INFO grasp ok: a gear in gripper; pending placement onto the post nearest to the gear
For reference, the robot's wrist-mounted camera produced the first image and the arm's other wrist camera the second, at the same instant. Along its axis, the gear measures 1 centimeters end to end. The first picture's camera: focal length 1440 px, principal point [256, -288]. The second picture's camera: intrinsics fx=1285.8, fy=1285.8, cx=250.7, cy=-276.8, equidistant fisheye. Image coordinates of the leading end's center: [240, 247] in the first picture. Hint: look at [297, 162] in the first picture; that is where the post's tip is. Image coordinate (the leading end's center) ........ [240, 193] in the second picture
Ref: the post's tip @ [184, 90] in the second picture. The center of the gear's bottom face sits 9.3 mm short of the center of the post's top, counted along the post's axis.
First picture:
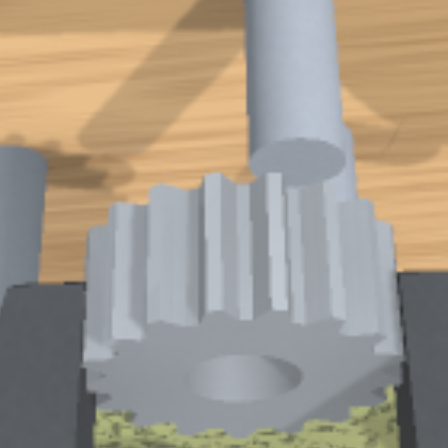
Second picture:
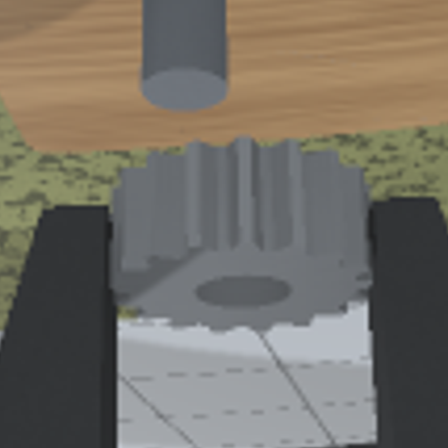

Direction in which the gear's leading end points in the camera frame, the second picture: [-0.03, -0.70, 0.71]
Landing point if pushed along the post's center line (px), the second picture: [238, 109]
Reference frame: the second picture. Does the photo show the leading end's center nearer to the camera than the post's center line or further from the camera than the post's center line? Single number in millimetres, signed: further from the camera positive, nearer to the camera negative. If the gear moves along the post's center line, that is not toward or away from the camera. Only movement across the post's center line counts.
4.0
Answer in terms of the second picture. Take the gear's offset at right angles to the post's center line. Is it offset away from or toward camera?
Away
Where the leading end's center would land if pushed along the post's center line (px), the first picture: [237, 140]
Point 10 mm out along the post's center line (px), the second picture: [184, 183]
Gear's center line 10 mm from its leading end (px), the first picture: [243, 376]
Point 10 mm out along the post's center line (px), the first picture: [303, 276]
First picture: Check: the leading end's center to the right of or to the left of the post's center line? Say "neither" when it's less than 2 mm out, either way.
Left
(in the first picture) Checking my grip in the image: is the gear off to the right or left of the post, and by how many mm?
Left, 5.0 mm
